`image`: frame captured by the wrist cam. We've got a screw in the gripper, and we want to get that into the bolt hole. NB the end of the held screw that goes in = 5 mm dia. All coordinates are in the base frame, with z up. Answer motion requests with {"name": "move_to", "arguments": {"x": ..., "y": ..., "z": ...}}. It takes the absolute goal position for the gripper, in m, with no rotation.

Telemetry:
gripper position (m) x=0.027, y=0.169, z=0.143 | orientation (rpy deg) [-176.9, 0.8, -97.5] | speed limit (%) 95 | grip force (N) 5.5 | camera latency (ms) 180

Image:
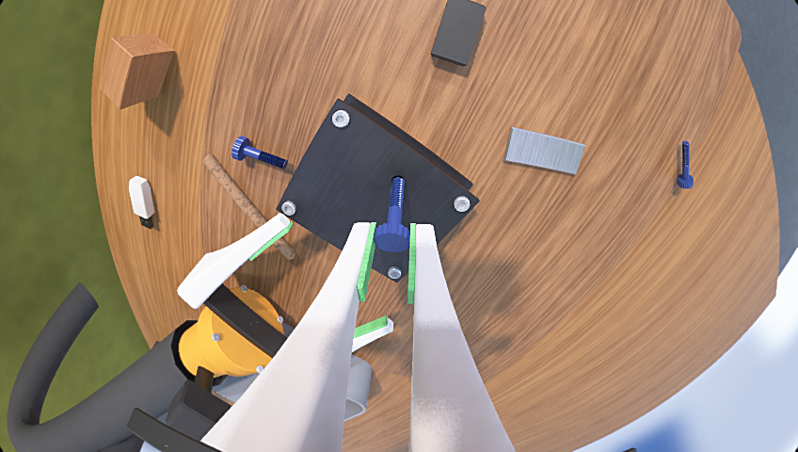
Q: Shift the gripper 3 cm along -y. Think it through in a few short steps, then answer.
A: Now at x=0.027, y=0.169, z=0.143
Move by x=0.000, y=-0.030, z=0.000
x: 0.027 + 0.000 = 0.027
y: 0.169 - 0.030 = 0.139
z: 0.143 + 0.000 = 0.143
=> {"name": "move_to", "arguments": {"x": 0.027, "y": 0.139, "z": 0.143}}
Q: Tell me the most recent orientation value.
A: [-176.9, 0.8, -97.5]
